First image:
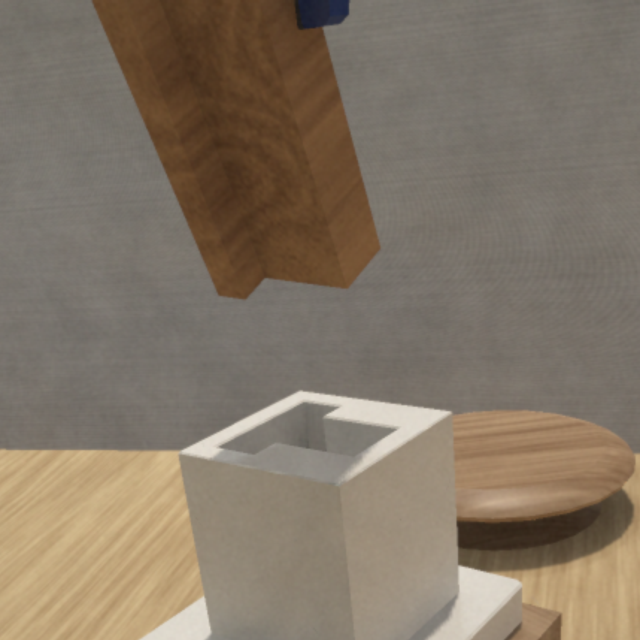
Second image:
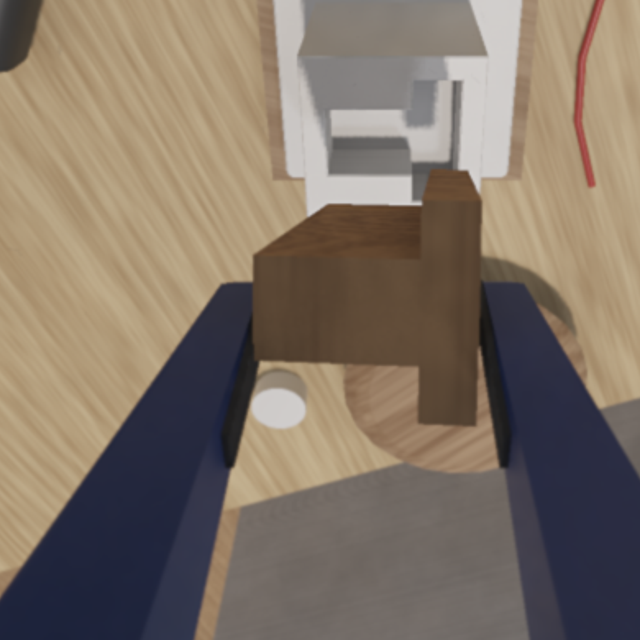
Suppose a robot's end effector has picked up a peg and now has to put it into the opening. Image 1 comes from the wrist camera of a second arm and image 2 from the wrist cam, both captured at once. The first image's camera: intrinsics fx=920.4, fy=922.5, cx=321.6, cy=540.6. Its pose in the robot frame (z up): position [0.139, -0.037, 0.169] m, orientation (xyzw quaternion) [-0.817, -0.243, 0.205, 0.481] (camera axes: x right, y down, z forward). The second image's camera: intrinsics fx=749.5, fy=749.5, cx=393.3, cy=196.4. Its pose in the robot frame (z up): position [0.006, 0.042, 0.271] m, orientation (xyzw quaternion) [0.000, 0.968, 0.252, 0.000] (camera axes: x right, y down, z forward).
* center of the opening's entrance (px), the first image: (316, 431)
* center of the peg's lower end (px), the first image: (307, 261)
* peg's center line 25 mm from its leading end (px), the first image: (273, 158)
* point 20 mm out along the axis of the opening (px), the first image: (307, 349)
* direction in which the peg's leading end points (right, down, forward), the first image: [0.27, 0.63, 0.73]
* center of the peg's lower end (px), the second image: (396, 237)
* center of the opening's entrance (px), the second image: (392, 143)
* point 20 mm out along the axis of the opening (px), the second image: (392, 179)
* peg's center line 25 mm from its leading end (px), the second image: (387, 258)
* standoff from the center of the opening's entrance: 38.9 mm
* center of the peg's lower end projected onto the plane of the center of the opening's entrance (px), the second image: (396, 159)
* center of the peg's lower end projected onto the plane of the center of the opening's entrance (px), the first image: (325, 424)

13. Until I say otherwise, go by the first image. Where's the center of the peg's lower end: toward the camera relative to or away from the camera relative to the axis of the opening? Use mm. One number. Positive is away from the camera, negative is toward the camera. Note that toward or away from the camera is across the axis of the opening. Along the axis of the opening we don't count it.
4.1

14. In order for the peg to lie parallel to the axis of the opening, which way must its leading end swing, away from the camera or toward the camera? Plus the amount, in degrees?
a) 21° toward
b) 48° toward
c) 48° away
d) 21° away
a

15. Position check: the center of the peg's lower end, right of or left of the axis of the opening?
right
